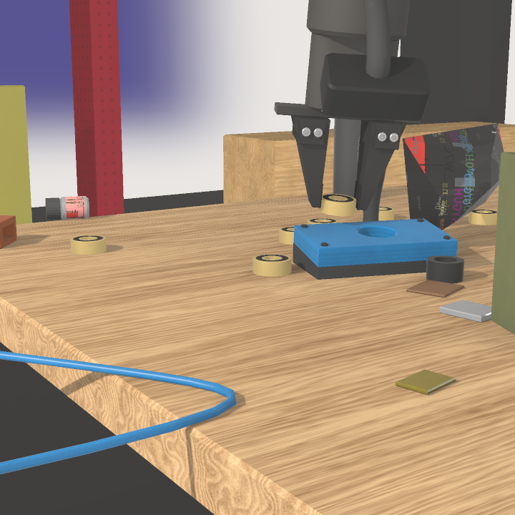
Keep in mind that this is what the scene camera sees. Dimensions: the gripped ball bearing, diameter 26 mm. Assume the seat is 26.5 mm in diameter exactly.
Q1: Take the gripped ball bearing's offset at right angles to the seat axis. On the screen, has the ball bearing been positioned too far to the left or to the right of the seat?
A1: It has been positioned too far to the left.
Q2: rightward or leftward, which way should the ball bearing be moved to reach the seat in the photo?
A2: rightward
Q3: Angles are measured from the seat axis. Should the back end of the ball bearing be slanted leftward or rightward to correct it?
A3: It should be slanted leftward.
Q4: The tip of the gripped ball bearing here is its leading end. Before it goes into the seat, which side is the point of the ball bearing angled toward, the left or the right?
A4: It's angled toward the left.
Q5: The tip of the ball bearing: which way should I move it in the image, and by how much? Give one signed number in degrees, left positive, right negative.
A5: -2°
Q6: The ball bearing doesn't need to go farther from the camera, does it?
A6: No, it doesn't.
